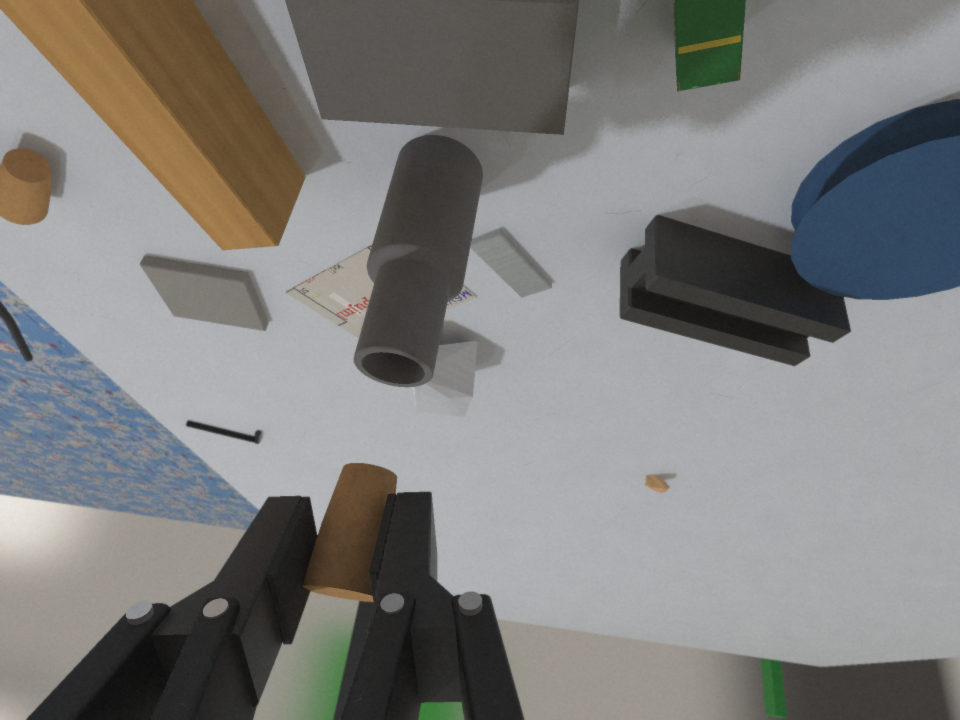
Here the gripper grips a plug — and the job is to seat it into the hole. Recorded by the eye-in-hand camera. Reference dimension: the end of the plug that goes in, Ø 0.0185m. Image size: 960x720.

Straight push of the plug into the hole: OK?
Yes. It's lined up and straight, so push it straight in.
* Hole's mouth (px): (393, 368)
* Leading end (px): (370, 472)
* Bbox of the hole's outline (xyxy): [361, 352, 424, 383]
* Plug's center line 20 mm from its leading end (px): (352, 546)
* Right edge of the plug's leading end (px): (397, 478)
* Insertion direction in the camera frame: [0.13, -0.86, 0.49]
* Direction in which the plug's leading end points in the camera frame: [0.13, -0.86, 0.49]
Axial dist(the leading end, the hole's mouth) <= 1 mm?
No
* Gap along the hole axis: 32.9 mm
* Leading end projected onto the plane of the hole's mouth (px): (394, 368)
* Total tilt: 0°
